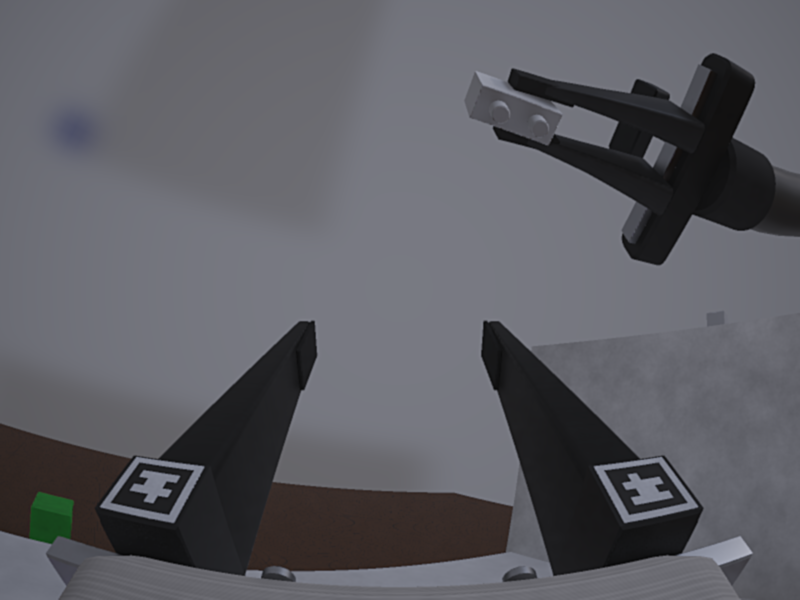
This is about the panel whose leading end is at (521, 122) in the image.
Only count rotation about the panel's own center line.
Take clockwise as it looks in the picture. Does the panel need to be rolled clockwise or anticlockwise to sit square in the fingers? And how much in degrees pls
4.1° anticlockwise

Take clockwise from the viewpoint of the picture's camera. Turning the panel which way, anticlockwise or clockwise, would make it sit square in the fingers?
Anticlockwise

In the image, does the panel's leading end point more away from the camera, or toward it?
Toward
